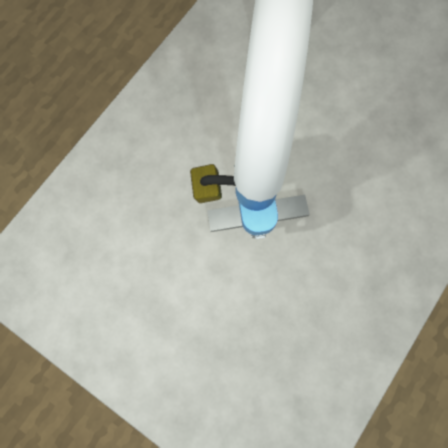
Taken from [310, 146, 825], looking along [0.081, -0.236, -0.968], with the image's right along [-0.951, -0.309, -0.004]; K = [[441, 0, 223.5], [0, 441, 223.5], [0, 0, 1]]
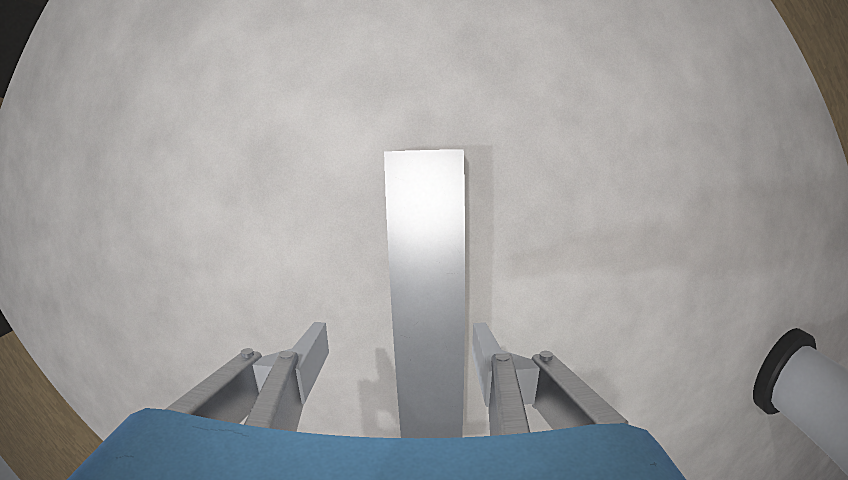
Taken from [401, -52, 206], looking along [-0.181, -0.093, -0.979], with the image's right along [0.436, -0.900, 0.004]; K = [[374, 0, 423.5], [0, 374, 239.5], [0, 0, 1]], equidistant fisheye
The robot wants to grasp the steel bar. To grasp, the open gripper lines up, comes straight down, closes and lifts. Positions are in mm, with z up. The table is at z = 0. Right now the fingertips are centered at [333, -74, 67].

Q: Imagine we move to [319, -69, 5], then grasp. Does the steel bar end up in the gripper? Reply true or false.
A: false

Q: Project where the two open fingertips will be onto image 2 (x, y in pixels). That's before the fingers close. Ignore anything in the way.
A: [335, 306] and [439, 306]

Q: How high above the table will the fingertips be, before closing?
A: 5 mm

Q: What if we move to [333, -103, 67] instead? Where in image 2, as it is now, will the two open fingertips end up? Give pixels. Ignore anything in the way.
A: [388, 365] and [528, 361]

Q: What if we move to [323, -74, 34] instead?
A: [335, 325] and [454, 326]

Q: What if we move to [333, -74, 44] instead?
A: [338, 316] and [466, 316]
